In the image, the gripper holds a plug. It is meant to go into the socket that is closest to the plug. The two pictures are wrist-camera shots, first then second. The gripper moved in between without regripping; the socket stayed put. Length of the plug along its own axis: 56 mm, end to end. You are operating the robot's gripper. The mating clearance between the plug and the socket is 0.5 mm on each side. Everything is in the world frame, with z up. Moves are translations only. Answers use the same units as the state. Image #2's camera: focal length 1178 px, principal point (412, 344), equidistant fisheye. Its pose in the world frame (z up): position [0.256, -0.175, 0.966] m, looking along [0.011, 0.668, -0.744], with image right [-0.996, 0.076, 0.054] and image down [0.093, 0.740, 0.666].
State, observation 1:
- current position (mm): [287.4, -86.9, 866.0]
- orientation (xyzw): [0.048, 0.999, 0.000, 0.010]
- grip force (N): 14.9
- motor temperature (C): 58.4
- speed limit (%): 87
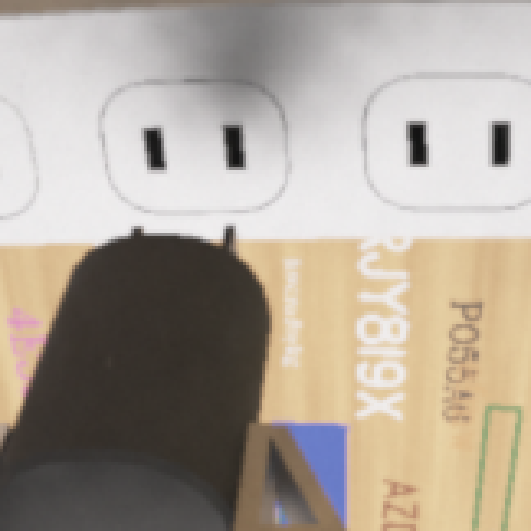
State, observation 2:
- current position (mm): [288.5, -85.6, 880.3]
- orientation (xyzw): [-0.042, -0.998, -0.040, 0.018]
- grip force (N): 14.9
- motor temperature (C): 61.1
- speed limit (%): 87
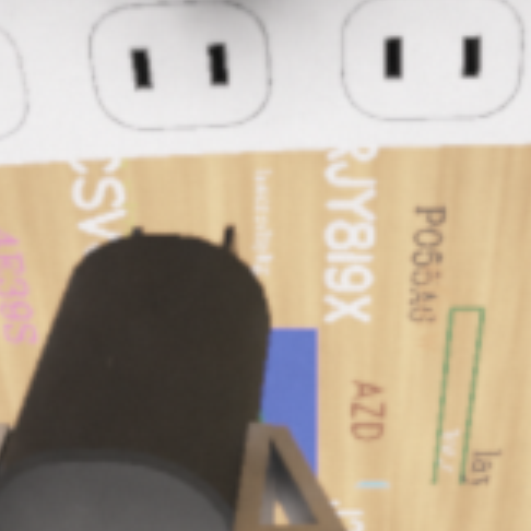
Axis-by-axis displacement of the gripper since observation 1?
[1.1, 1.3, 14.3]
